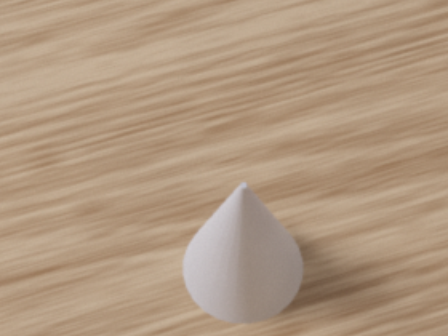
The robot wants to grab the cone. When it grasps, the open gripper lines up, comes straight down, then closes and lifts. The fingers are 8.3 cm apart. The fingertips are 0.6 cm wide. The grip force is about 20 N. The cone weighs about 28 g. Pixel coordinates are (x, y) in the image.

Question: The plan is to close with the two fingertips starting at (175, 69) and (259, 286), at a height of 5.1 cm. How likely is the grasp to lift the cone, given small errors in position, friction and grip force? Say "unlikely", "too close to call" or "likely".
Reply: too close to call
